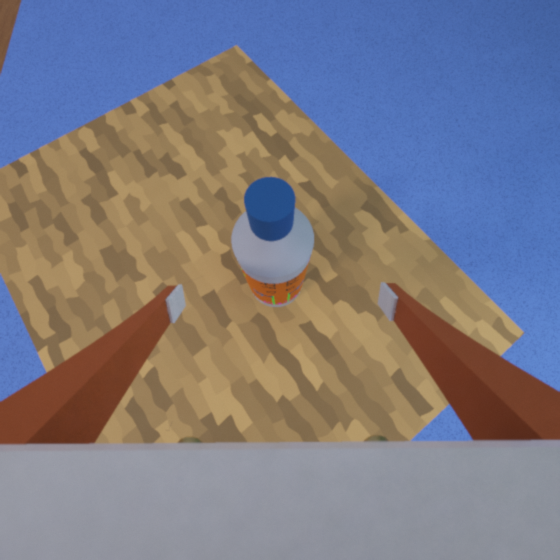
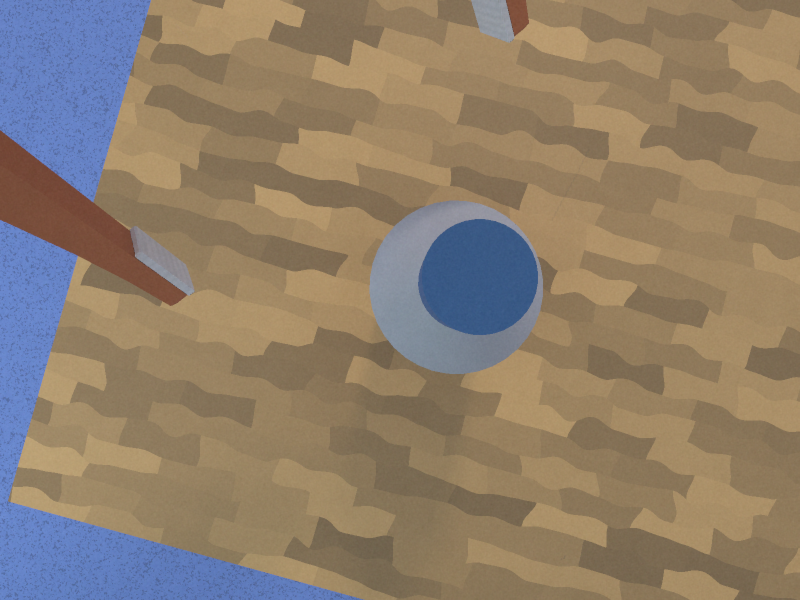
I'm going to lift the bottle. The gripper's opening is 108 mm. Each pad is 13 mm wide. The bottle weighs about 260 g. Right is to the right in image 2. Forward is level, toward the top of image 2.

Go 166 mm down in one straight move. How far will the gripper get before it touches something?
About 142 mm
